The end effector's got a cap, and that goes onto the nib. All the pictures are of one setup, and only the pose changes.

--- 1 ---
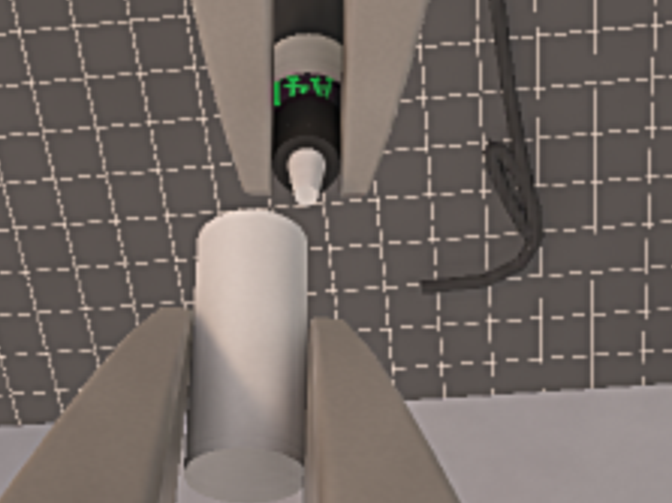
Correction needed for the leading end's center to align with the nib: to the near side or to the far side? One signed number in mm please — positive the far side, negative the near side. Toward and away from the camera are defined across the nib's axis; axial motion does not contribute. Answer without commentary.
1
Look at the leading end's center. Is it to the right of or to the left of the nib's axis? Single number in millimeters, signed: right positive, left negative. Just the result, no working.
-7
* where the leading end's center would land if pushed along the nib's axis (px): (256, 189)

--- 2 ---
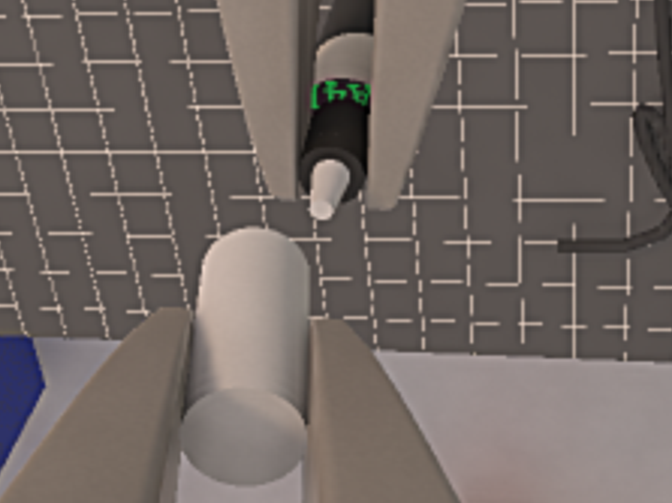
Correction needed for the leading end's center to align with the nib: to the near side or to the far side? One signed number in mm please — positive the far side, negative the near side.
-4
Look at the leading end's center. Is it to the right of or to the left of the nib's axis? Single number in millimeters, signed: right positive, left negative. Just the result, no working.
-6
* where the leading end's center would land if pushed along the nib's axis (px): (273, 221)

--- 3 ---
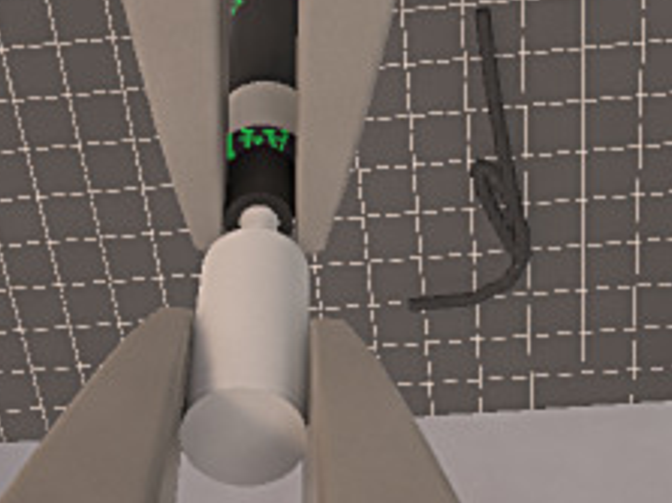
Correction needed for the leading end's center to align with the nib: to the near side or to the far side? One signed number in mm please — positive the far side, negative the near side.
0
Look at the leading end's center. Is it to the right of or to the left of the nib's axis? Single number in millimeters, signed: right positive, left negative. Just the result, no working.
0
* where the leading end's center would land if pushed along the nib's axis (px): (256, 256)

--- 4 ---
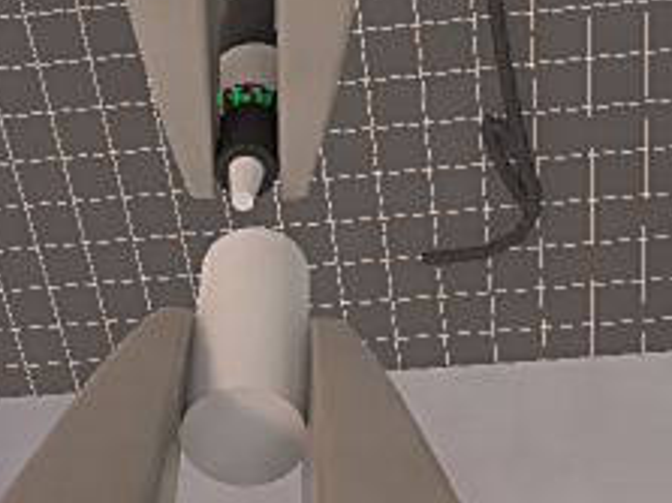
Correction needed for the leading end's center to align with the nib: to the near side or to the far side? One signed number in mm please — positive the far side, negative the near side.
4
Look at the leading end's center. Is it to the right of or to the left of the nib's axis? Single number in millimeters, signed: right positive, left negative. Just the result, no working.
3
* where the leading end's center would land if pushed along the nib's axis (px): (264, 179)

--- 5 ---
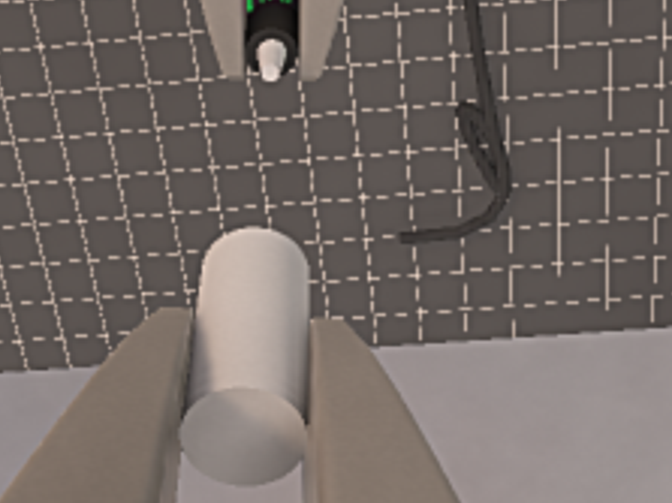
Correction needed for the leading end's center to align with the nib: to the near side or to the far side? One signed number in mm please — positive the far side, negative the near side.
2
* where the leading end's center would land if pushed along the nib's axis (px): (270, 61)

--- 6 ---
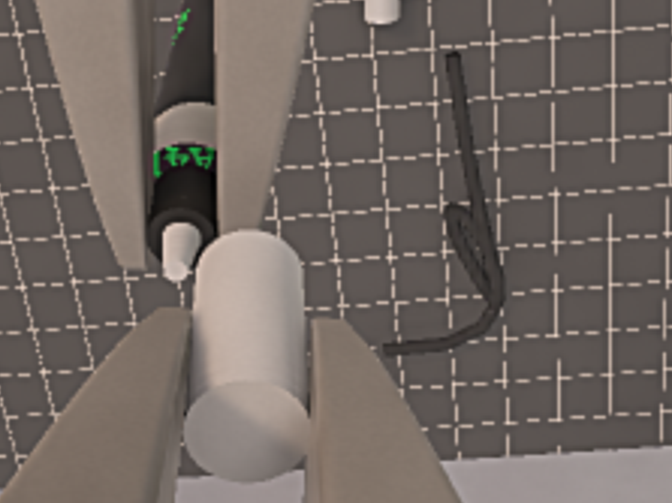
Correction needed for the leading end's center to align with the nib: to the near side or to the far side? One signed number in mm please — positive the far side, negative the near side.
2
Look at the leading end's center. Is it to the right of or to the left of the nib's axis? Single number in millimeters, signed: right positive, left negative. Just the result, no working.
9
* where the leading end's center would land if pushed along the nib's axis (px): (249, 268)
